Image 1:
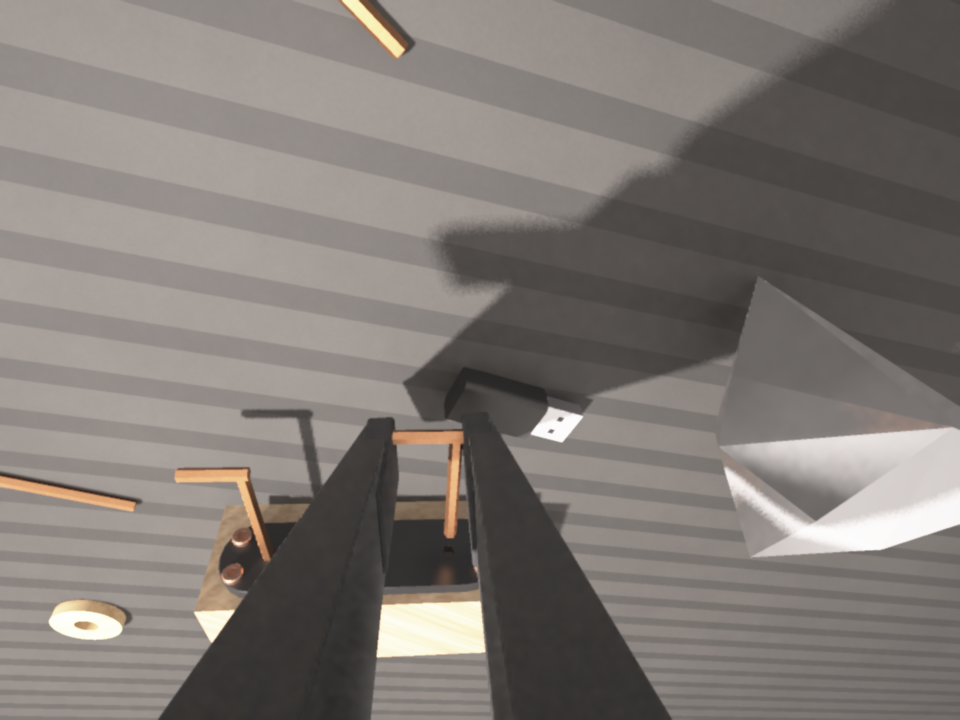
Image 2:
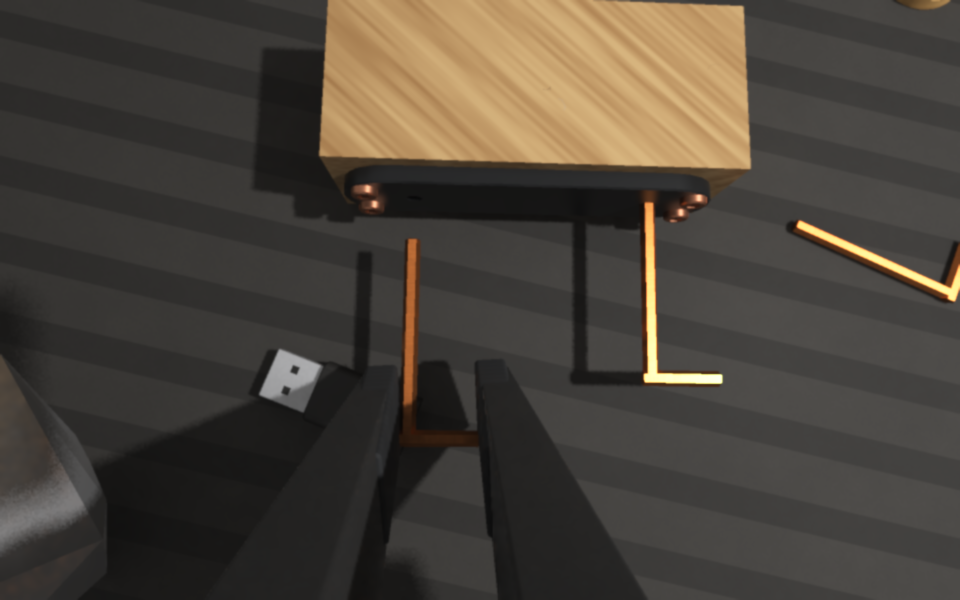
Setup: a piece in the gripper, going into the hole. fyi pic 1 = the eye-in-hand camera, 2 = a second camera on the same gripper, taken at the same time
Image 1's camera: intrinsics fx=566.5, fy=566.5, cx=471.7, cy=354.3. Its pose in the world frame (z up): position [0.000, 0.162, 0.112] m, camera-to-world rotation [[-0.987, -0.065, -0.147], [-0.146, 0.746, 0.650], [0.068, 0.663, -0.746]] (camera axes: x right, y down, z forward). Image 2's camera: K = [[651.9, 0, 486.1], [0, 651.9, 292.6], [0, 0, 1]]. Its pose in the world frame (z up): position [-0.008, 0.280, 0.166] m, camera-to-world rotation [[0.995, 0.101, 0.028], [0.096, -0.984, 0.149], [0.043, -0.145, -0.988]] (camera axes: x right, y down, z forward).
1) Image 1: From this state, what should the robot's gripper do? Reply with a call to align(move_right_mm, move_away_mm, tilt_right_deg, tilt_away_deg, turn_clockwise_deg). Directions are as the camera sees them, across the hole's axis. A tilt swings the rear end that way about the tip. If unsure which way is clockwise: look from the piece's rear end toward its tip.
align(0.0, 0.0, 0, 0, 0)
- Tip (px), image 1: [450, 533]
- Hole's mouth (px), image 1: [448, 550]
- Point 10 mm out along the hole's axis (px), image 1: [450, 533]
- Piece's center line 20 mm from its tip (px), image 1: [452, 494]
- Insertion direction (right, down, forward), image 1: [-0.07, 0.75, 0.66]
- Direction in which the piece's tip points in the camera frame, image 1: [-0.06, 0.75, 0.66]
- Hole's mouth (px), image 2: [414, 198]
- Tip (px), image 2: [412, 239]
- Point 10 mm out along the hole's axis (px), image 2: [412, 240]
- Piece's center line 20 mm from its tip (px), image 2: [410, 327]
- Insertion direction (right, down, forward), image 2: [0.02, -0.99, 0.15]
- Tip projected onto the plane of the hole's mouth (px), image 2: [414, 198]
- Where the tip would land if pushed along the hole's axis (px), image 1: [448, 550]
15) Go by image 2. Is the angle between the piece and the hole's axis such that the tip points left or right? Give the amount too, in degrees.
0.3° left
